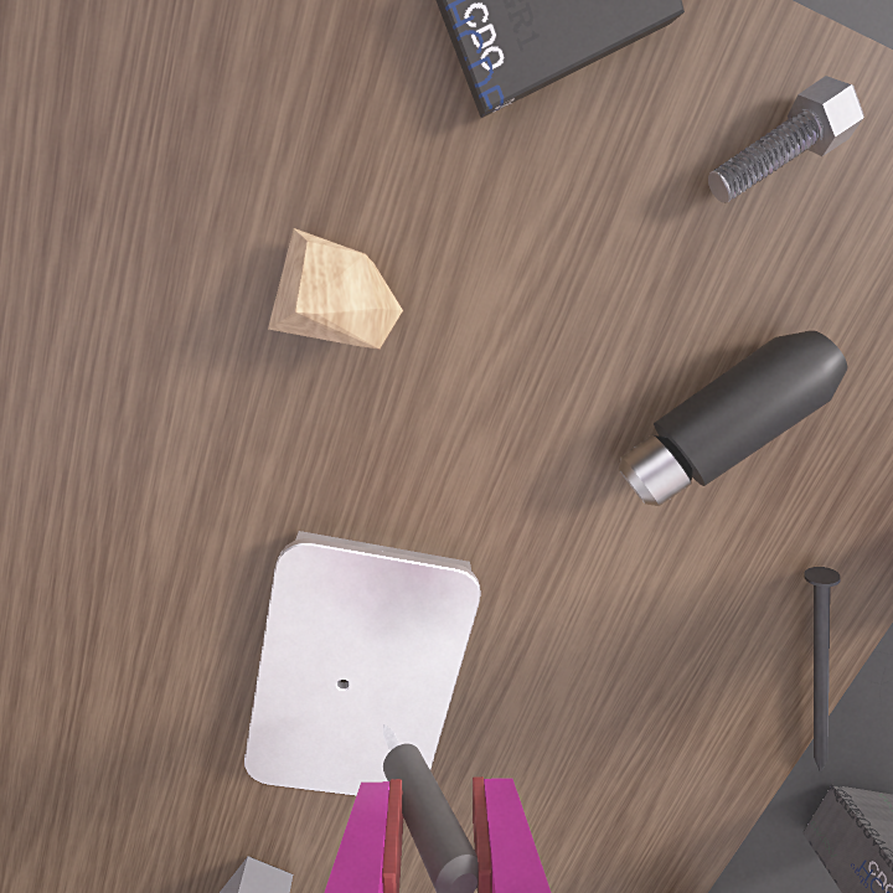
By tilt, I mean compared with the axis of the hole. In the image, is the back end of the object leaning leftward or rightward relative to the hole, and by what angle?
Rightward, 18°

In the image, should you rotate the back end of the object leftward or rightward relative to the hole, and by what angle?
Leftward, 18°

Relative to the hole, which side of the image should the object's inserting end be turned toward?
Right

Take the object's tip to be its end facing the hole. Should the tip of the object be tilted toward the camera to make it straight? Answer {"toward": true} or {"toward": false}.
{"toward": true}

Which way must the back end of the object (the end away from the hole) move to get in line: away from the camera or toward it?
Away from the camera

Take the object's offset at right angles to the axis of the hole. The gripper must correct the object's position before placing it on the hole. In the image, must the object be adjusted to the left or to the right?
To the left

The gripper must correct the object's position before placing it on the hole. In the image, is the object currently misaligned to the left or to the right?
To the right

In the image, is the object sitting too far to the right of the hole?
Yes
